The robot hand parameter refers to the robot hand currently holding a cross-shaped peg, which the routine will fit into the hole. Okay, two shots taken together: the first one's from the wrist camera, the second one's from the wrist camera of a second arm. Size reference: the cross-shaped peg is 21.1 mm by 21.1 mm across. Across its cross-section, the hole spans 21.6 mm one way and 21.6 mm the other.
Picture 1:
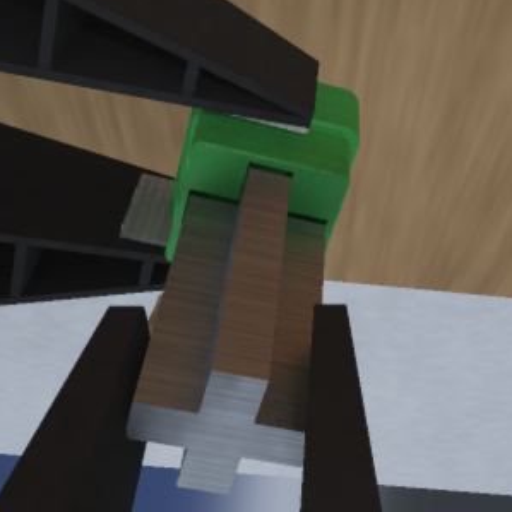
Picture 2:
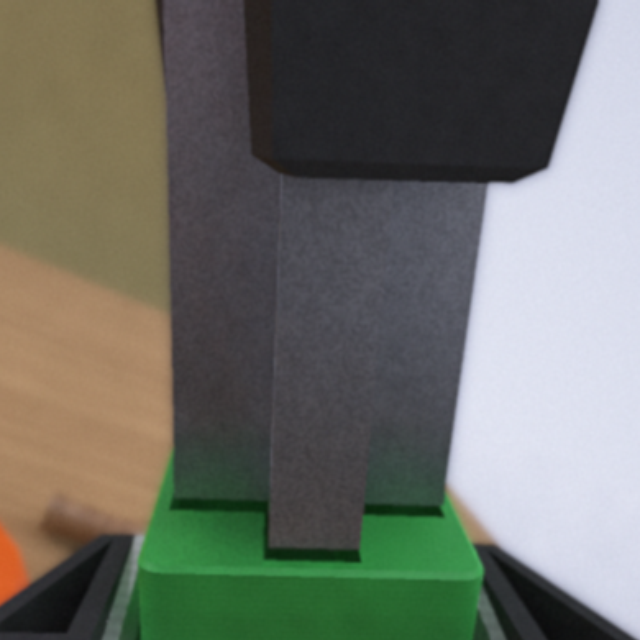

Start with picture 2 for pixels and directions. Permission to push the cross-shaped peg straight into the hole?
Yes. It's lined up and straight, so slide it straight in.
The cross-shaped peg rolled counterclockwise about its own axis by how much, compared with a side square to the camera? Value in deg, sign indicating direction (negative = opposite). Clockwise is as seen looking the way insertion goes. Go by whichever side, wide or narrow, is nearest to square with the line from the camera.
3.8
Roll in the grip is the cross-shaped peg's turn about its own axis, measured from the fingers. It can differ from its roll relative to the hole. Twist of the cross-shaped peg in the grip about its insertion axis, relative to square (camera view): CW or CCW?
CW
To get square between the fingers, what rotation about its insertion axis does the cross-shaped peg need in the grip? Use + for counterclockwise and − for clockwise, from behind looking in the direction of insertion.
16.5°
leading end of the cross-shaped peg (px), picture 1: (254, 226)
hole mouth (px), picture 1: (254, 221)
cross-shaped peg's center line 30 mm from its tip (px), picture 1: (228, 383)
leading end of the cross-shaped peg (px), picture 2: (308, 484)
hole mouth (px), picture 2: (306, 494)
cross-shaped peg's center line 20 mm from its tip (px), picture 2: (323, 227)
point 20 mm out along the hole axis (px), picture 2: (320, 241)
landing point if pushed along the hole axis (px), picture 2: (307, 494)
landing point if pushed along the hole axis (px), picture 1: (255, 222)
